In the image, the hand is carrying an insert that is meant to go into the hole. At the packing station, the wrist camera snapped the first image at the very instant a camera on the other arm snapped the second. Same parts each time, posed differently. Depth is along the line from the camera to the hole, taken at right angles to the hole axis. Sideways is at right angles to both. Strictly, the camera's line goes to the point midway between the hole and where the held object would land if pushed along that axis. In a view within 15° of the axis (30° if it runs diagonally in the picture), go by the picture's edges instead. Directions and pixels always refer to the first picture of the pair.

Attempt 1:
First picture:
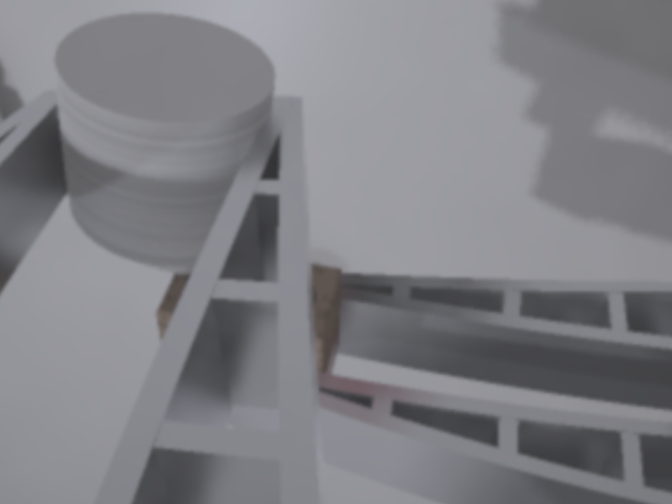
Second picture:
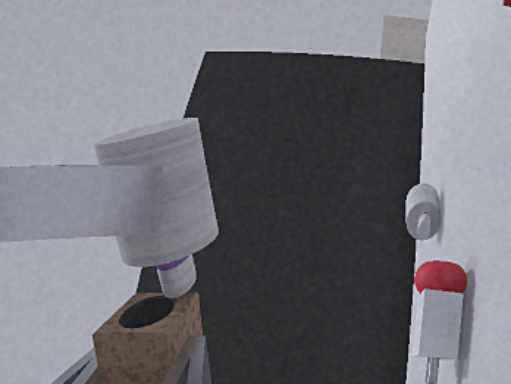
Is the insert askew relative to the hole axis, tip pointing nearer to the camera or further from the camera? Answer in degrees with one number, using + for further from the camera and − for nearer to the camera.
8

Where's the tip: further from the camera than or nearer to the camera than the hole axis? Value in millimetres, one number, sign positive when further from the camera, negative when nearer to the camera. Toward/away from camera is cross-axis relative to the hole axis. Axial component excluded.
10.3

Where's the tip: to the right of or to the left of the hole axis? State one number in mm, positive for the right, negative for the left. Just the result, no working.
-15.8

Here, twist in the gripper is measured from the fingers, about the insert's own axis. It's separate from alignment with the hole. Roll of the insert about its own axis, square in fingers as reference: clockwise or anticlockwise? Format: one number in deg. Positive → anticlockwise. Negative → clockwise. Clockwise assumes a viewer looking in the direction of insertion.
0

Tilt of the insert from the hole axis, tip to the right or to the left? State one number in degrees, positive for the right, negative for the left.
-4

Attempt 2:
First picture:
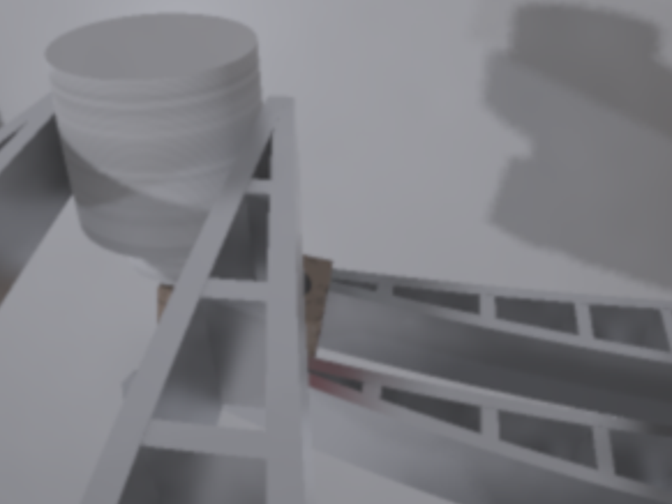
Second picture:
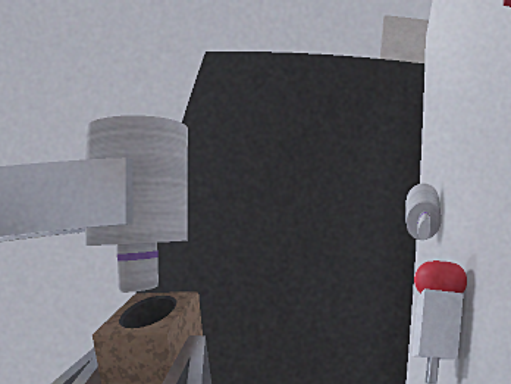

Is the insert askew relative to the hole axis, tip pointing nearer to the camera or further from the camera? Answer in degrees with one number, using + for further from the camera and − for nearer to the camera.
-3

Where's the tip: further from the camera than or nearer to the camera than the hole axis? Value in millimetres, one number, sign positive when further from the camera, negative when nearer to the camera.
-4.2

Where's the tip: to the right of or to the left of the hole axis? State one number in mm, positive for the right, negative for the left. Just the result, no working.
-12.5

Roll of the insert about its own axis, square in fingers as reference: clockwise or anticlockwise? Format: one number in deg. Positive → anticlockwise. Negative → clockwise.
0

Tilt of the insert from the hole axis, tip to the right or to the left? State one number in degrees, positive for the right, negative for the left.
11

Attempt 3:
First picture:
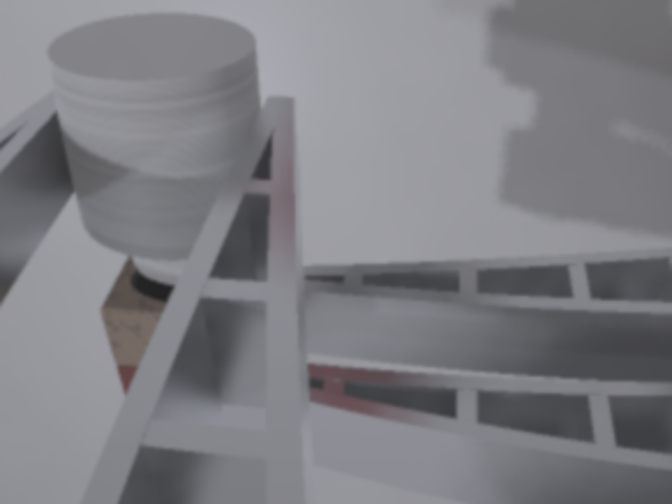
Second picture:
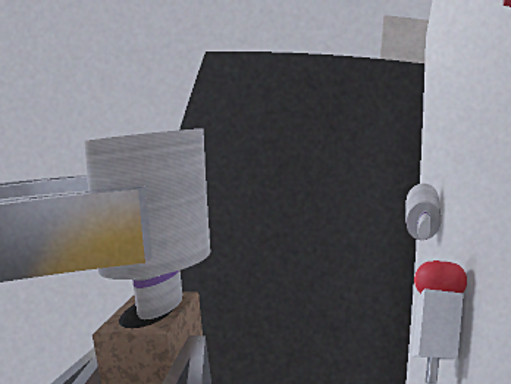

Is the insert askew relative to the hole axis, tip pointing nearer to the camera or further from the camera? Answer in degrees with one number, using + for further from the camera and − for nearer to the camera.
0

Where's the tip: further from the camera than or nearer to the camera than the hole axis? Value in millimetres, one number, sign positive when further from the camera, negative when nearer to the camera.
3.6

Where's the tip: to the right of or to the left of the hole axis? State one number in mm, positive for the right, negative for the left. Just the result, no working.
-1.5

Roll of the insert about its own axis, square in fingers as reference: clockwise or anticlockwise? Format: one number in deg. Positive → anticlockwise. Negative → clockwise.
-8

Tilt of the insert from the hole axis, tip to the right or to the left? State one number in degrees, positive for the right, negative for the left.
0

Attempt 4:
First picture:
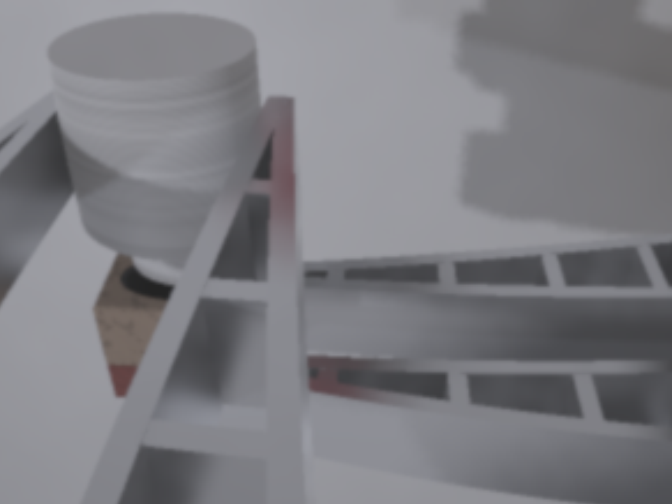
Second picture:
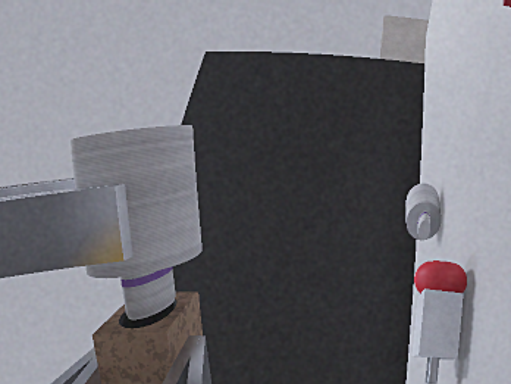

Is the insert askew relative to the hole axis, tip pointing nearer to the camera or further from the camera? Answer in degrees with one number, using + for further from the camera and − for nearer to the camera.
1

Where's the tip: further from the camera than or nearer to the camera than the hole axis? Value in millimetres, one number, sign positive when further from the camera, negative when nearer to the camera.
1.1

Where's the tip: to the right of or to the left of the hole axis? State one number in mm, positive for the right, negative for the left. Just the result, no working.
0.2

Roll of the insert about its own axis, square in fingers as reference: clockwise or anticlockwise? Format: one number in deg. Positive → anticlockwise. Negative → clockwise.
-7

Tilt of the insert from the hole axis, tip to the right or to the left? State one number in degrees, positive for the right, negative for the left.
2
